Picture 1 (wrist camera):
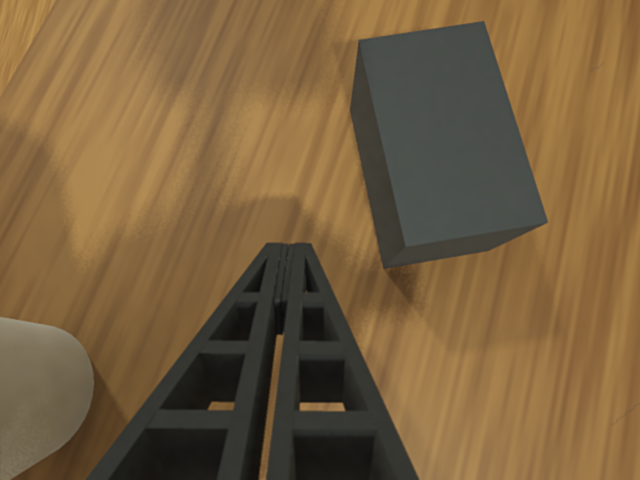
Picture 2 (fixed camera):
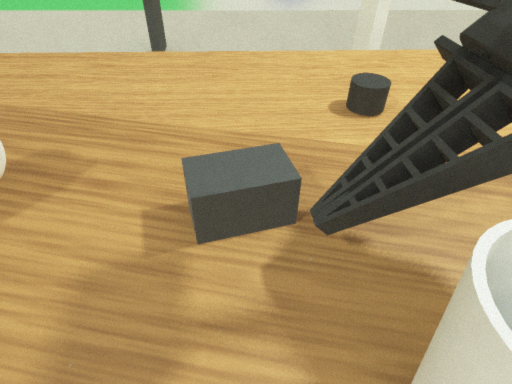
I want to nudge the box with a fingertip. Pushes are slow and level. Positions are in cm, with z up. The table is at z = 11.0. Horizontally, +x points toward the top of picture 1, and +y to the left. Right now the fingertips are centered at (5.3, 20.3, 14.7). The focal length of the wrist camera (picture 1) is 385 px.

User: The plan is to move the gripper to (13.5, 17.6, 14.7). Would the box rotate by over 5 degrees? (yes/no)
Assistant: yes

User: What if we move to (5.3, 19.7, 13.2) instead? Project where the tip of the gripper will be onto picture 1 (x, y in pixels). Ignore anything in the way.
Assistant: (310, 267)

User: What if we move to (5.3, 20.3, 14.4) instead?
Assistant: (290, 260)

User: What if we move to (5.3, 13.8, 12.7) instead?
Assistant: (475, 269)

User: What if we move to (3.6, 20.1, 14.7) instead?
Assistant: (293, 315)
